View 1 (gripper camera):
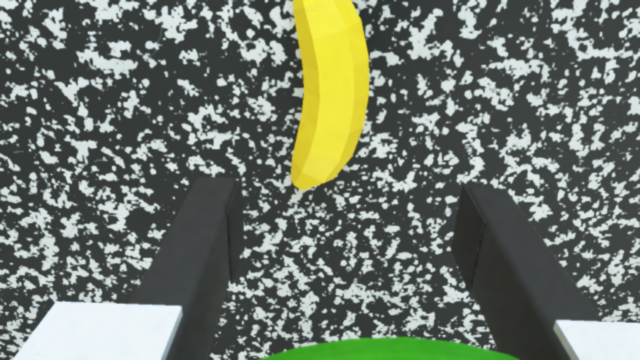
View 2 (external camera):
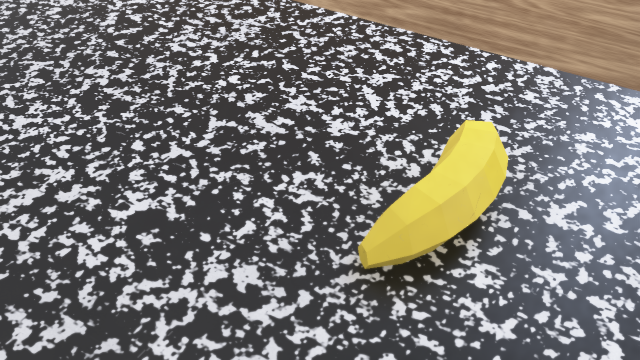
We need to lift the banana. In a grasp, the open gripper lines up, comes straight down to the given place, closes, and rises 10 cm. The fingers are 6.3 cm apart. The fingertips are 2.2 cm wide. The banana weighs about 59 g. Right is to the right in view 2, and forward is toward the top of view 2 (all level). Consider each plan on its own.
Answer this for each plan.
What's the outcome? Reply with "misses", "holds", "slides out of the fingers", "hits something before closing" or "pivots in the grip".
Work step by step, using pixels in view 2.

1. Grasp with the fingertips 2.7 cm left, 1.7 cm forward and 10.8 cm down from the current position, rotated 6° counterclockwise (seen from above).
Open fingertips: (339, 137) and (464, 174)
Their height above the table: 2.3 cm
Way in: a finger hits the banana at (468, 163).
Answer: hits something before closing

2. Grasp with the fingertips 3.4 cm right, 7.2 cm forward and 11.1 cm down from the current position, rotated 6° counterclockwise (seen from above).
Open fingertips: (446, 87) and (561, 116)
Their height above the table: 1.9 cm
Way in: clear.
Between the pads: nothing. They close 1.4 cm to the side of it.
Answer: misses

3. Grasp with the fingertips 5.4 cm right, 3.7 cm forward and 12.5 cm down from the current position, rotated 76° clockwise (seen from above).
Open fingertips: (546, 197) and (555, 129)
Their height above the table: 0.5 cm
Way in: clear.
Between the pads: nothing. They close 1.0 cm to the side of it.
Answer: misses
